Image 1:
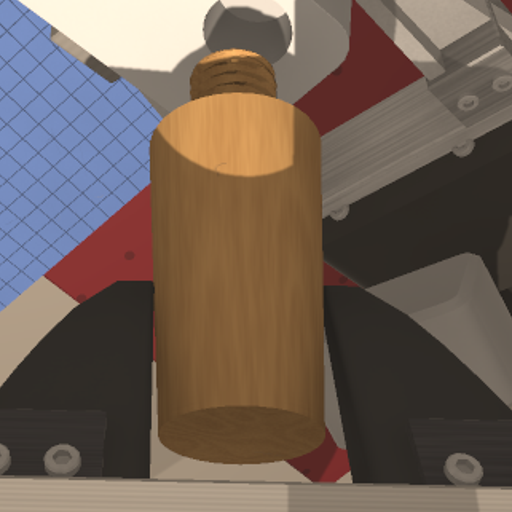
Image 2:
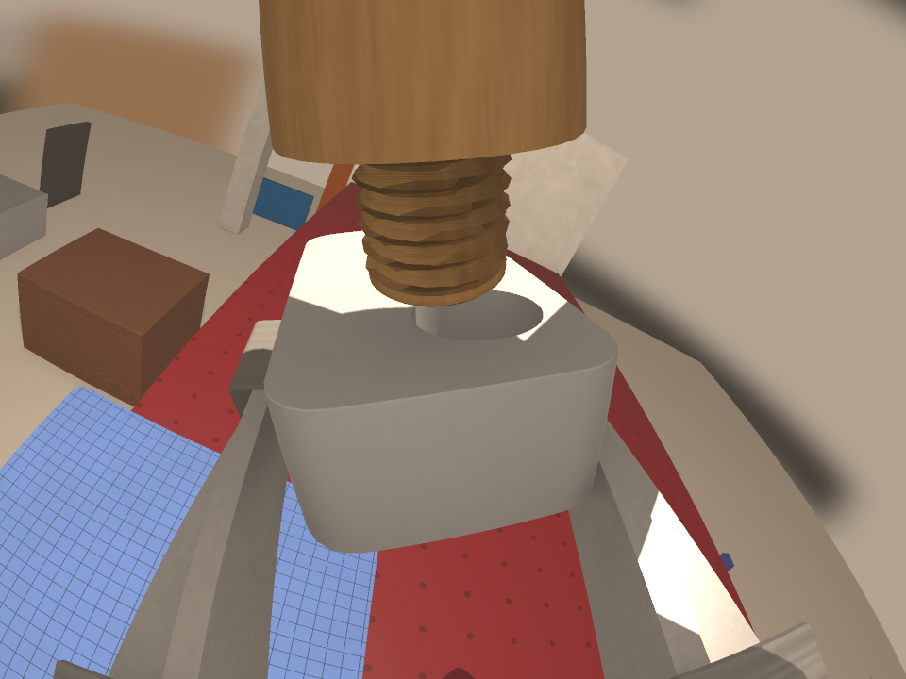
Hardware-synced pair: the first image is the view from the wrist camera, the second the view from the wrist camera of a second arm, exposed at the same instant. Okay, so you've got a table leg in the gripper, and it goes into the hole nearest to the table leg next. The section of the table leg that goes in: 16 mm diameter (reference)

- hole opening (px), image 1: (247, 32)
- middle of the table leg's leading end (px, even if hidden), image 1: (233, 77)
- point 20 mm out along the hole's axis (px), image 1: (233, 96)
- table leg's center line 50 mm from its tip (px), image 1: (238, 320)
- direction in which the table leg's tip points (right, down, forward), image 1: [0.03, -0.83, 0.55]
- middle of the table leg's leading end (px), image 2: (437, 269)
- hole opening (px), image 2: (477, 311)
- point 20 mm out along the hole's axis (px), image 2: (475, 148)
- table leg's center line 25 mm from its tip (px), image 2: (423, 38)
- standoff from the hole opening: 6.7 mm
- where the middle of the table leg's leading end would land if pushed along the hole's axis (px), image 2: (439, 323)
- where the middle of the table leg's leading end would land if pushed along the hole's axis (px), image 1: (237, 56)
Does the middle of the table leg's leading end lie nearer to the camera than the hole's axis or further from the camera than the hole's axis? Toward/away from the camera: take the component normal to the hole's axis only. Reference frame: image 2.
nearer
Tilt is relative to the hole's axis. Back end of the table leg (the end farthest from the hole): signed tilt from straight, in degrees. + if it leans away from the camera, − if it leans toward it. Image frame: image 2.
-14.3°
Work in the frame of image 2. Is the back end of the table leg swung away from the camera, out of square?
No
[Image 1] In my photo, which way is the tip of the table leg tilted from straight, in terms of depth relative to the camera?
Toward the camera
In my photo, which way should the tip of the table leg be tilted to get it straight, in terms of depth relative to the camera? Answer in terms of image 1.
Away from the camera
